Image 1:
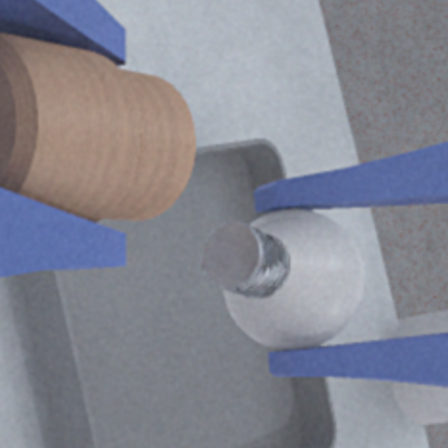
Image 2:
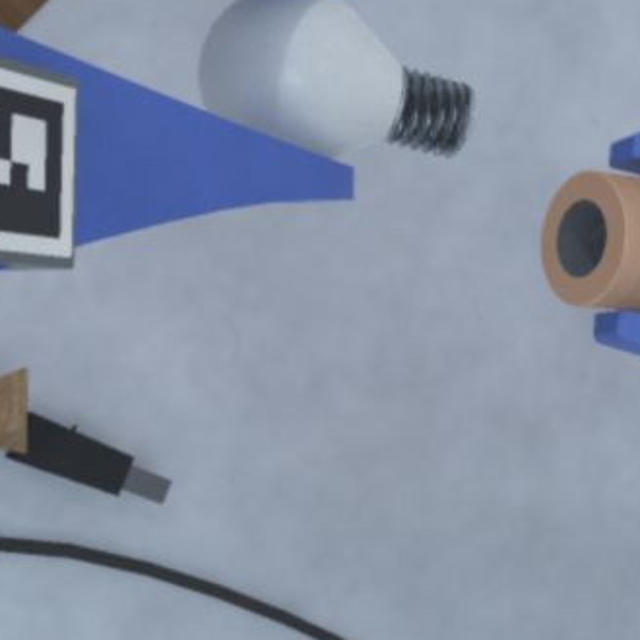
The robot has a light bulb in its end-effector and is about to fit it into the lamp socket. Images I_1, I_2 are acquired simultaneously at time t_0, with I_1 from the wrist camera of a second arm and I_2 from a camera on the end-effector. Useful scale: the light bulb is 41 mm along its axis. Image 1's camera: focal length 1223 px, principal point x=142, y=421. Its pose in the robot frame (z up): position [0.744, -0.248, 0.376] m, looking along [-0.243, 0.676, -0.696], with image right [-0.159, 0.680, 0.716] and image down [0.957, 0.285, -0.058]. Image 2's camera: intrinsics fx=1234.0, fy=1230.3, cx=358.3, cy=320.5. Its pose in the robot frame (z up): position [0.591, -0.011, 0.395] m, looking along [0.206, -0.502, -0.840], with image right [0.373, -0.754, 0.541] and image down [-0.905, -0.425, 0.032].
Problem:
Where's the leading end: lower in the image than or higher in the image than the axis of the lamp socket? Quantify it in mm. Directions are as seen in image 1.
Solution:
16.0 mm lower
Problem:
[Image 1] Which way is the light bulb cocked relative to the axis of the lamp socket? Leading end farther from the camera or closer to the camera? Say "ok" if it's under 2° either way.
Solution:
closer
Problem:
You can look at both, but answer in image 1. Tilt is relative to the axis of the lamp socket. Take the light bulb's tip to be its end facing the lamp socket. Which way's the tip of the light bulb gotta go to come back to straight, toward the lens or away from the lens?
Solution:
Away
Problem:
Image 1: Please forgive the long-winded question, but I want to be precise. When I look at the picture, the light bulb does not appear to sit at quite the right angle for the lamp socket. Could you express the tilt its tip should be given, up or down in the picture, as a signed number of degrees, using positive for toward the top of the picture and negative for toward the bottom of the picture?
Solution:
-10°
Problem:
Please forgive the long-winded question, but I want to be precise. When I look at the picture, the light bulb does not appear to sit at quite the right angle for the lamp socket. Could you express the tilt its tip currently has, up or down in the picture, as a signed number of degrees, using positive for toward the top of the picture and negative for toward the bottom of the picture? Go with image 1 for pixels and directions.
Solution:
+10°
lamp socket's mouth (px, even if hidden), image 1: x=139, y=148
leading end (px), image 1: x=230, y=255
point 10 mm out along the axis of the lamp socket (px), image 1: x=179, y=153
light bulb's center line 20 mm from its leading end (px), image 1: x=277, y=273
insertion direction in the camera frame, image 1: [-0.63, 0.09, -0.77]
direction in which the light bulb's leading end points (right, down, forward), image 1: [-0.49, -0.06, -0.87]
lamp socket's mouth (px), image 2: x=580, y=238
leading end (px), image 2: x=459, y=122
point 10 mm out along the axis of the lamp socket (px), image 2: x=530, y=233
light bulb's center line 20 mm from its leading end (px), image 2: x=337, y=89
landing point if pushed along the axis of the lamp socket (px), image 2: x=580, y=140
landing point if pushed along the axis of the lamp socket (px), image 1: x=143, y=253
